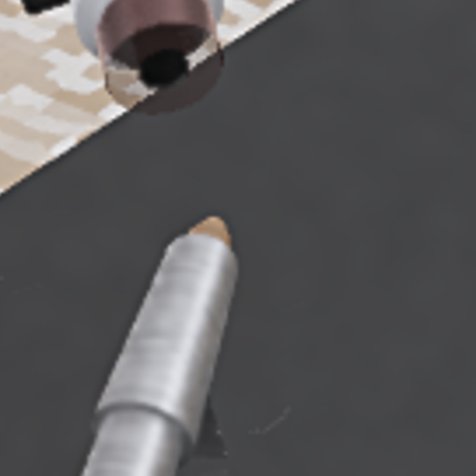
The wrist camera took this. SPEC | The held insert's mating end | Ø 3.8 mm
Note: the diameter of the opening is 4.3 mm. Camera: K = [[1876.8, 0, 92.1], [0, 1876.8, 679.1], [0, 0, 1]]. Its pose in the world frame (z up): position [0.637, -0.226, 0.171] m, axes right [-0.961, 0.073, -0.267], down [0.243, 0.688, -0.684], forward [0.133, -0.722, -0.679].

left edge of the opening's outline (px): [140, 76]

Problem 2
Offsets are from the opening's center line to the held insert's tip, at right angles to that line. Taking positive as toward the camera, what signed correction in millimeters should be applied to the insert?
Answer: +0.9 mm

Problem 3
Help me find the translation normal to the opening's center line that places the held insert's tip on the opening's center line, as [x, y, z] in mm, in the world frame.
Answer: [1.1, 0.3, 0.9]
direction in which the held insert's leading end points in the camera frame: [0.27, -0.81, 0.52]
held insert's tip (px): [215, 225]

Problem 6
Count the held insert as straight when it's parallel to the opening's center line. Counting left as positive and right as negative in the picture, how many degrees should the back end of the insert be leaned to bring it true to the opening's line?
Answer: -23°

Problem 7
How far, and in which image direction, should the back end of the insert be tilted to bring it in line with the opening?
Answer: 23° to the right
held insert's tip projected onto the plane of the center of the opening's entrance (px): [177, 73]
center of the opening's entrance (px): [164, 69]
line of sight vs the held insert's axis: 45°

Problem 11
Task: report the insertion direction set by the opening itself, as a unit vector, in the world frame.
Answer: [0.00, -0.95, 0.32]

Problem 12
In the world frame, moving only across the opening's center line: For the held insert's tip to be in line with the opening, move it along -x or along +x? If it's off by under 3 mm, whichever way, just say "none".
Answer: none

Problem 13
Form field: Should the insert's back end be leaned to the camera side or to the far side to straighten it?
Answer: The back end should be leaned 10° to the far side.

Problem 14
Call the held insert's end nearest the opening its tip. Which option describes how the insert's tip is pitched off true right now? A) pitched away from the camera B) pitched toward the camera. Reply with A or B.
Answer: A
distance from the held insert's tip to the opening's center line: 1.4 mm
